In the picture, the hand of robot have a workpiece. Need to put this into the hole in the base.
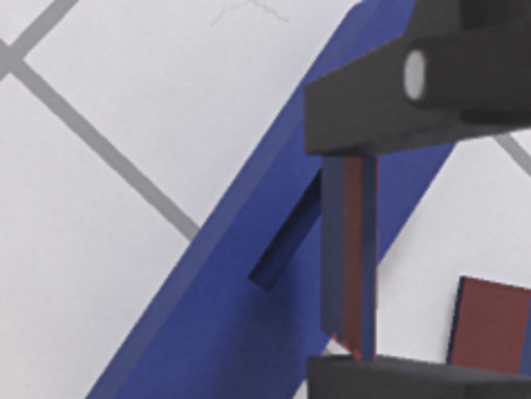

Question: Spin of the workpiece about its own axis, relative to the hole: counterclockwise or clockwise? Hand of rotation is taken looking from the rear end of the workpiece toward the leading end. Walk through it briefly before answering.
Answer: Across its leading end, its midline runs from x=327, y=329 to x=328, y=156
Matched to the hole, that would run from x=277, y=314 to x=378, y=172
So it's rolled about 35° counterclockwise
Answer: counterclockwise
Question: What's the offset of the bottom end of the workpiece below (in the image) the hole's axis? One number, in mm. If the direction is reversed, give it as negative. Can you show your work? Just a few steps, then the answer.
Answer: Leading end at x=328, y=243, hole at x=307, y=210
Gap along the axis ≈ 4.5 mm
Pushed straight in, it lands at x=317, y=243
Its miss has a component of 33.9 px down in the image
Scale that way ≈ 7.1 px/mm
Offset = 33.9 / 7.1 = 4.8 mm
Answer: 4.8
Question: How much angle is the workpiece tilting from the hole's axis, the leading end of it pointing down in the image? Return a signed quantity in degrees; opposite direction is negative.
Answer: -3
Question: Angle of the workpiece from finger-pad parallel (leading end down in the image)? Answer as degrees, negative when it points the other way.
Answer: -4
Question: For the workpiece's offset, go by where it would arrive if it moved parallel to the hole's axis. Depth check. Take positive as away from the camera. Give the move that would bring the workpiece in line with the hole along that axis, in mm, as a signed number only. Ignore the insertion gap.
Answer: -1.1
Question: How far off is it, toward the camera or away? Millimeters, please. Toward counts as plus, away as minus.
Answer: -1.1 mm
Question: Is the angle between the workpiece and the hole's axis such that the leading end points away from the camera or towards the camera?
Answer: away
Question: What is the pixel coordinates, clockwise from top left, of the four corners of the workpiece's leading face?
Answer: x=321, y=156, x=336, y=156, x=334, y=329, x=320, y=329
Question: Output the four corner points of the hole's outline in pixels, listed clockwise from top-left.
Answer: x=346, y=128, x=366, y=144, x=268, y=293, x=246, y=277
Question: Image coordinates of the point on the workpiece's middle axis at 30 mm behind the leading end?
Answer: x=365, y=258
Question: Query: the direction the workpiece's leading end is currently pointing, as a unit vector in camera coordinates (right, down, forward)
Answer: [-0.19, -0.08, 0.98]
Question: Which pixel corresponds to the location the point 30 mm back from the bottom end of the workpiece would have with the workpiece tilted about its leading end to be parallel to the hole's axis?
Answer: x=414, y=240
